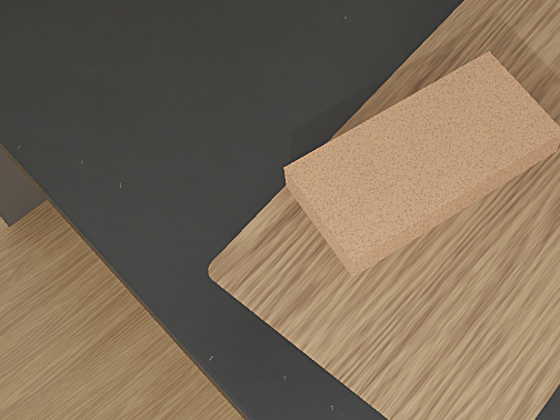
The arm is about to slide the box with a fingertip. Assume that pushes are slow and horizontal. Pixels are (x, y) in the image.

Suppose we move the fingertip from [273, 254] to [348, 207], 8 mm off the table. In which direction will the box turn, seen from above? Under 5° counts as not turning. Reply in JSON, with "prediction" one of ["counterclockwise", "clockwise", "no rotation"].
{"prediction": "no rotation"}
